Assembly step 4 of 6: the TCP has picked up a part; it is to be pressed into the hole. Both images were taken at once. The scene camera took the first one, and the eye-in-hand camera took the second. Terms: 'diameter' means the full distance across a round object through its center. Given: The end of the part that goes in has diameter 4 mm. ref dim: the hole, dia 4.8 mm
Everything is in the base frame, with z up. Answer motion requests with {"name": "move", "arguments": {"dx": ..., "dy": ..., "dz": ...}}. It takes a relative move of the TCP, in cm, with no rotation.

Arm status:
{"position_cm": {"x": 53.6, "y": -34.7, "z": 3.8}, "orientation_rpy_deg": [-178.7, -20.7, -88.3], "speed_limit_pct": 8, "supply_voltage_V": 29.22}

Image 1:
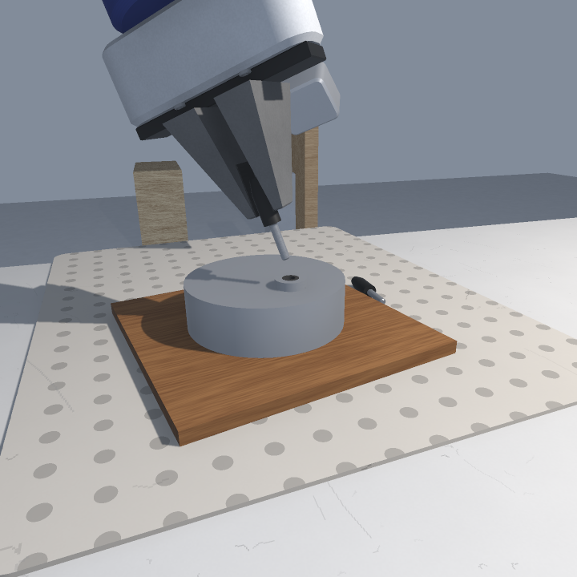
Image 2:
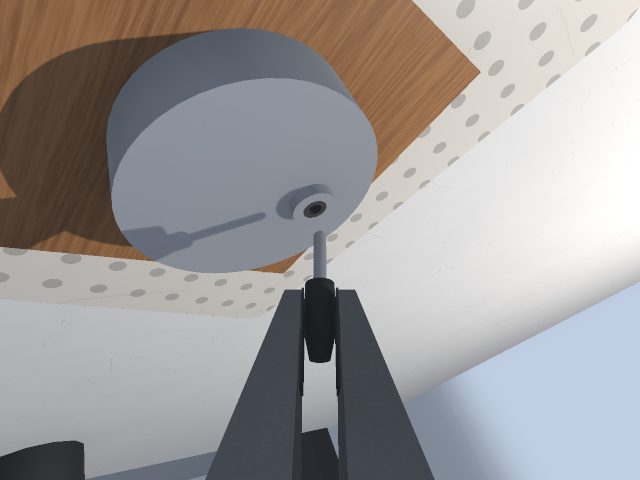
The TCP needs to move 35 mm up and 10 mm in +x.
{"name": "move", "arguments": {"dx": 1.0, "dy": 0.0, "dz": 3.5}}
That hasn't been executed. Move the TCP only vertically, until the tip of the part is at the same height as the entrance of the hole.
{"name": "move", "arguments": {"dx": 0.0, "dy": 0.0, "dz": -0.9}}
